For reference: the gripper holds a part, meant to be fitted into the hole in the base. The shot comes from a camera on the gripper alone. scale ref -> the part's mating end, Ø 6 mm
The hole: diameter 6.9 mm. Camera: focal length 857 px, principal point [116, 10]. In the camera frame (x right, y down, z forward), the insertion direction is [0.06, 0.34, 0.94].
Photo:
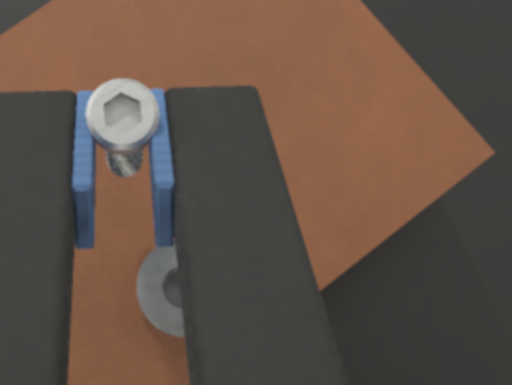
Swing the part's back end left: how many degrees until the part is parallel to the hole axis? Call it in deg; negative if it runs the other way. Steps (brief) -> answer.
Tip at [124, 159]
30 mm back along its center line: [122, 120]
If it were straight, that would be at [114, 120]
The difference has a component of 8.9 px right
At about 7.57 px/mm, that's 8.9 / 7.57 = 1.2 mm
Its back end leans asin(1.2 / 30) = 2° that way, so its tip points left
=> +2
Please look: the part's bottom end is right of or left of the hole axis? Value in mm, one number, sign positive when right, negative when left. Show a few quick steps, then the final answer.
Tip at [124, 159], hole at [182, 287]
Gap along the axis ≈ 10.3 mm
Pushed straight in, it lands at [127, 169]
Its miss has a component of 53.7 px left
Scale that way ≈ 5.82 px/mm
Offset = 53.7 / 5.82 = 9.2 mm
=> -9.2
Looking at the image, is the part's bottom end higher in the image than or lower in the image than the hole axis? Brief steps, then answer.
Tip at [124, 159], hole at [182, 287]
Gap along the axis ≈ 10.3 mm
Pushed straight in, it lands at [127, 169]
Its miss has a component of 117.5 px up in the image
Scale that way ≈ 5.97 px/mm
Offset = 117.5 / 5.97 = 19.7 mm
=> Higher
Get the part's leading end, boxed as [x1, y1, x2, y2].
[107, 142, 142, 177]
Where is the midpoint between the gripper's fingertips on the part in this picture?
[121, 117]
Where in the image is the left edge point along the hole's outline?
[162, 287]
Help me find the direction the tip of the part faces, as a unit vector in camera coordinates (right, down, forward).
[0.02, 0.34, 0.94]
